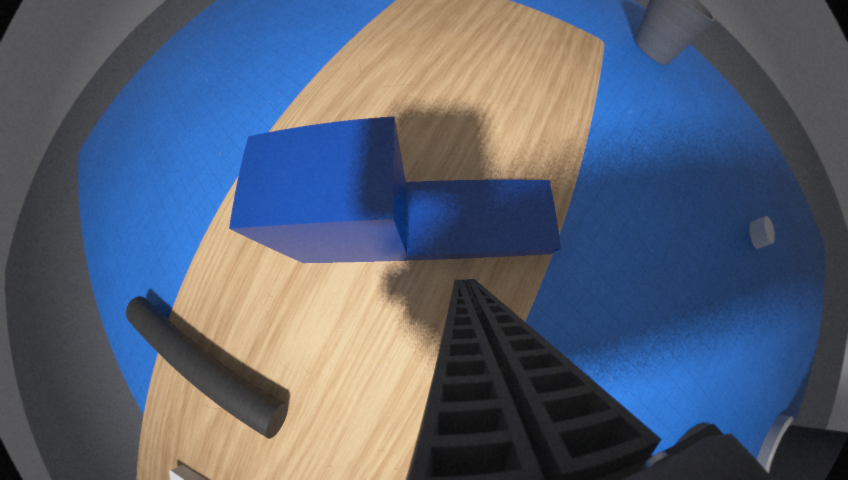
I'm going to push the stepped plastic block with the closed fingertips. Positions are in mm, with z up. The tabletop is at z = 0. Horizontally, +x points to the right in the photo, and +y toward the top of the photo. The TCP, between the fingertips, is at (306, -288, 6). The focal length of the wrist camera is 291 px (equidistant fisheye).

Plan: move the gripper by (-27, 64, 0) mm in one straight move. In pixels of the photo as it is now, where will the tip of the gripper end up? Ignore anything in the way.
(415, 176)

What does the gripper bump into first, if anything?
The stepped plastic block
